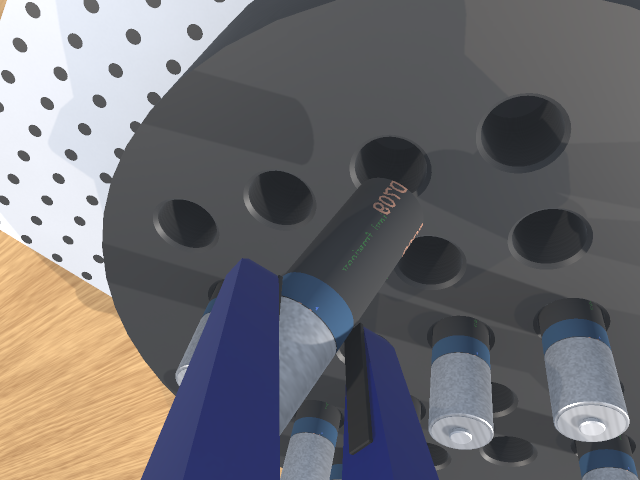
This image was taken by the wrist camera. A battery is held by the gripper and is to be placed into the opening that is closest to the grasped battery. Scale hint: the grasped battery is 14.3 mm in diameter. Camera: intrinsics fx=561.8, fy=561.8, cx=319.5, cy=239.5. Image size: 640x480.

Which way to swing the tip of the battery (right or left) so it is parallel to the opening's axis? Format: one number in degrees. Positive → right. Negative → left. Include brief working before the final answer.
Tip at [389, 207]
30 mm back along its center line: [306, 316]
If it were straight, that would be at [371, 323]
The difference has a component of 66.3 px left
At about 6.39 px/mm, that's 66.3 / 6.39 = 10.4 mm
Its tail end leans asin(10.4 / 30) = 20° that way, so its tip points right
=> -20

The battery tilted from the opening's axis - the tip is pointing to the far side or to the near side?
Near side

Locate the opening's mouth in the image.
[390, 171]

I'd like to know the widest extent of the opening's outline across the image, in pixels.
73 px

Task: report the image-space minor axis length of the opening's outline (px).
61 px

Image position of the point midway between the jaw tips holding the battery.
[314, 307]

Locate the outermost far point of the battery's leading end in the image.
[386, 233]

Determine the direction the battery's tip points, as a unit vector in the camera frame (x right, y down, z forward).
[0.52, -0.62, 0.59]

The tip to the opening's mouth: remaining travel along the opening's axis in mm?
13.6 mm

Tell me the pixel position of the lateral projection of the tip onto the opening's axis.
[383, 209]

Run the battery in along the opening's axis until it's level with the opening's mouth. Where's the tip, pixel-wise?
[396, 169]
